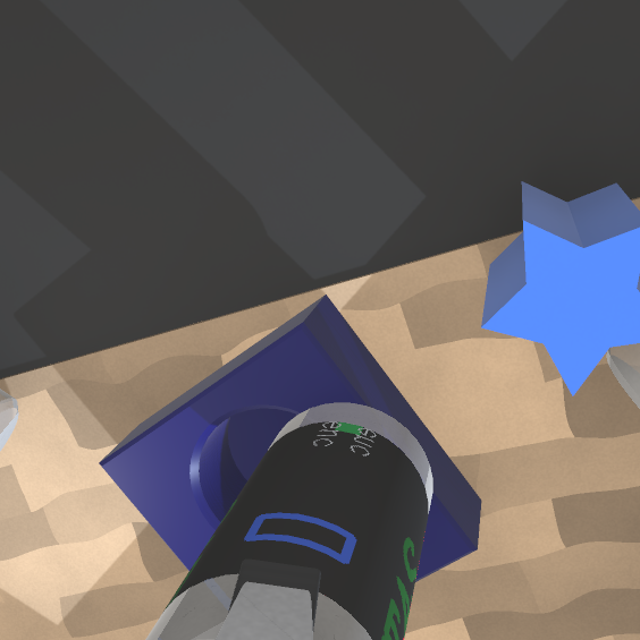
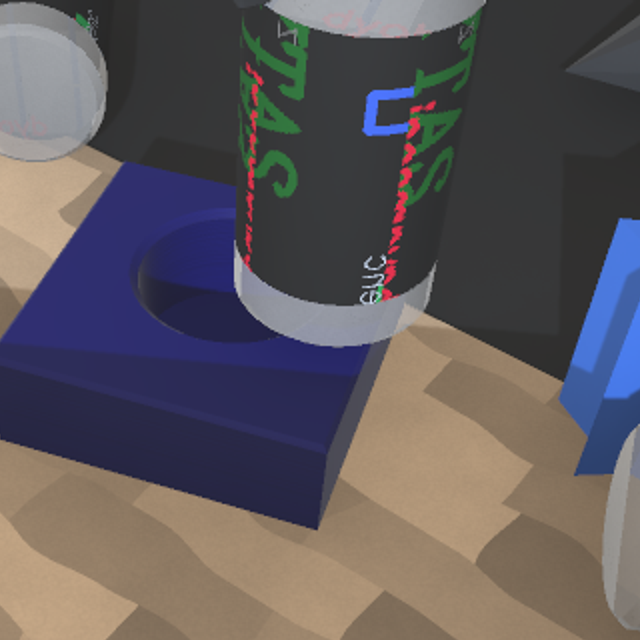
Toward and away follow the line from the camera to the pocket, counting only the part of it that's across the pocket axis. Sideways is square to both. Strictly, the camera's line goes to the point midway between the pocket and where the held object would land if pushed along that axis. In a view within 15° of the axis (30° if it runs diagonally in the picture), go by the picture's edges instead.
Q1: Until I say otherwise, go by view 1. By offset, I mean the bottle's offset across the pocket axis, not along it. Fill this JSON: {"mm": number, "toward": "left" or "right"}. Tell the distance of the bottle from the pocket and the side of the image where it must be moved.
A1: {"mm": 16.1, "toward": "left"}

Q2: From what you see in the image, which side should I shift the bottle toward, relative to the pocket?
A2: The left

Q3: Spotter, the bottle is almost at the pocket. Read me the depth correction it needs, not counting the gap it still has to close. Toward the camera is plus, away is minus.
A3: -17.3 mm

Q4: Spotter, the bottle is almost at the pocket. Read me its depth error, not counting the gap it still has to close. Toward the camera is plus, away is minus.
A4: +17.3 mm

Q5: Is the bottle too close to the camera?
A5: Yes.
